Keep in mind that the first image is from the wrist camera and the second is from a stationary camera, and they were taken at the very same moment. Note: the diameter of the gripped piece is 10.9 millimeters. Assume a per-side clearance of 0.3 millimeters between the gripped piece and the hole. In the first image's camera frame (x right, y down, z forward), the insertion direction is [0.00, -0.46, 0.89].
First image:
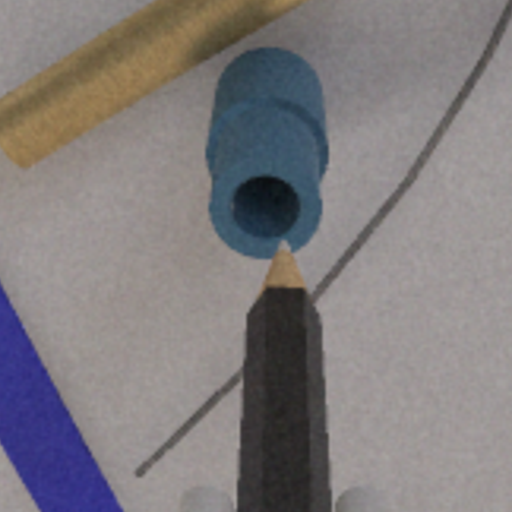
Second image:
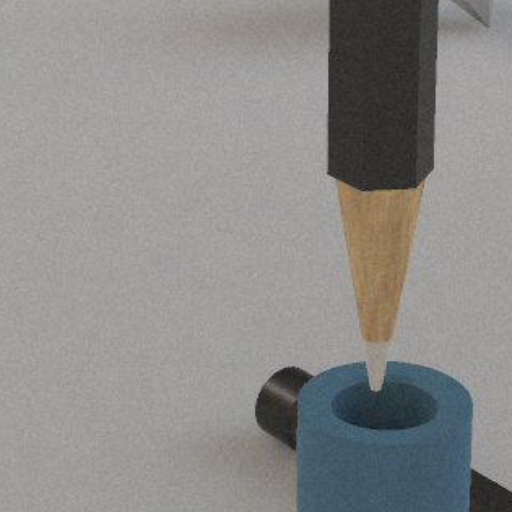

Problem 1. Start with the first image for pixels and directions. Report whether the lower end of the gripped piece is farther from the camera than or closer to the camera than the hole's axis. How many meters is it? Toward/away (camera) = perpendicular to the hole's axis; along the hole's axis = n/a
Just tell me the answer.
farther, 0.004 m
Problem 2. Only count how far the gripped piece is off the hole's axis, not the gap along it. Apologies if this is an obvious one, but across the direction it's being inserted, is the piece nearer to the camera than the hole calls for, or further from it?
further
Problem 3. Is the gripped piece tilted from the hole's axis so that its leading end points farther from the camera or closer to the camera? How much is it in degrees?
0 deg
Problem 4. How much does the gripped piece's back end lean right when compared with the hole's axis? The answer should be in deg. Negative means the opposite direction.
0
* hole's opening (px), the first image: (265, 209)
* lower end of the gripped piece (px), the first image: (283, 242)
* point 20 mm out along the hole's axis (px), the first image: (263, 262)
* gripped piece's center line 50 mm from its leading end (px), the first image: (284, 412)
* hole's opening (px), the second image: (384, 401)
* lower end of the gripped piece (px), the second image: (375, 388)
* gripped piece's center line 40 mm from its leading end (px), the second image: (383, 28)
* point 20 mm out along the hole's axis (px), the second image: (388, 230)
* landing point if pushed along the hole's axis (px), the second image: (375, 424)
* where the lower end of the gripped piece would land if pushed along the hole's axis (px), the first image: (283, 231)
